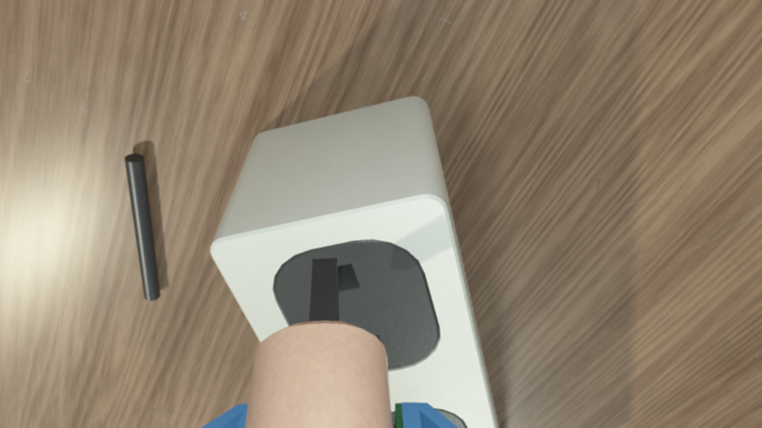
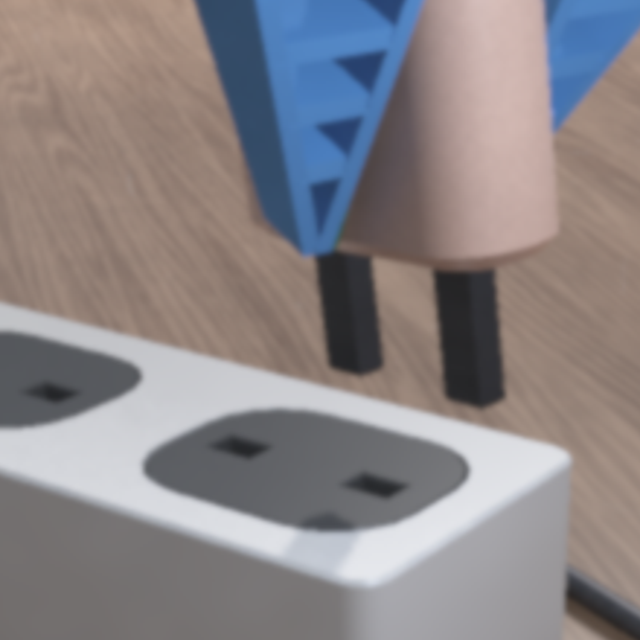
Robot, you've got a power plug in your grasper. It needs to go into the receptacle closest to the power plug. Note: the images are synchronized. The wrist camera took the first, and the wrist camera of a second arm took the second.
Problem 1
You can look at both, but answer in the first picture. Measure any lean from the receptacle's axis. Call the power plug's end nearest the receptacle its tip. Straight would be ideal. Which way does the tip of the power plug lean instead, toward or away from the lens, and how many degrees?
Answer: Toward the lens, 6°

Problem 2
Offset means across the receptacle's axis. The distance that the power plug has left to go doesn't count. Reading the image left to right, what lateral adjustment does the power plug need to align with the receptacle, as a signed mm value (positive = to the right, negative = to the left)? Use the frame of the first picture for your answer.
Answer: +5.9 mm

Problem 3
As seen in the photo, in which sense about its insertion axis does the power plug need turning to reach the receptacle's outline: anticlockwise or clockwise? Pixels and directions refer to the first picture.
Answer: anticlockwise

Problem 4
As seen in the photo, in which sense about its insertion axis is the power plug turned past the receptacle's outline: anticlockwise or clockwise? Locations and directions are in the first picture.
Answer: clockwise

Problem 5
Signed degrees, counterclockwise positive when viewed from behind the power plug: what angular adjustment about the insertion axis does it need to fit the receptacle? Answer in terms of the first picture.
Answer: +14

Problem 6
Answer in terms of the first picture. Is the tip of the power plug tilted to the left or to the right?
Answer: The tip is tilted to the left.

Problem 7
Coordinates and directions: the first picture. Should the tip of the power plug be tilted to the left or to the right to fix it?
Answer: The tip should be tilted to the right.

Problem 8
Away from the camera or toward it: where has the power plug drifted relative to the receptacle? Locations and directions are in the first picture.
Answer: Toward it
